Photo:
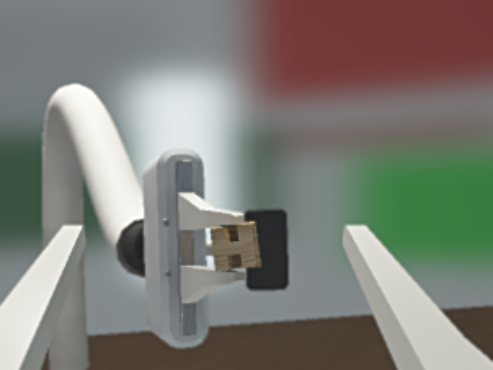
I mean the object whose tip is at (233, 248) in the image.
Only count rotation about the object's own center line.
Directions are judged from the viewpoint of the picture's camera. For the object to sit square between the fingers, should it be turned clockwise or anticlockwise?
clockwise

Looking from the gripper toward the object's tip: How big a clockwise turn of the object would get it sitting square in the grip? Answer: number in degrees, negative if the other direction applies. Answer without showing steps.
-6

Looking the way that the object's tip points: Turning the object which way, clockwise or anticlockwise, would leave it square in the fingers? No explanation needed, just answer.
anticlockwise

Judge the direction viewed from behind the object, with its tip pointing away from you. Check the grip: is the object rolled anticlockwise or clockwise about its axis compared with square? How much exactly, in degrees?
clockwise, 6°

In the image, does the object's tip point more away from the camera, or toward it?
toward
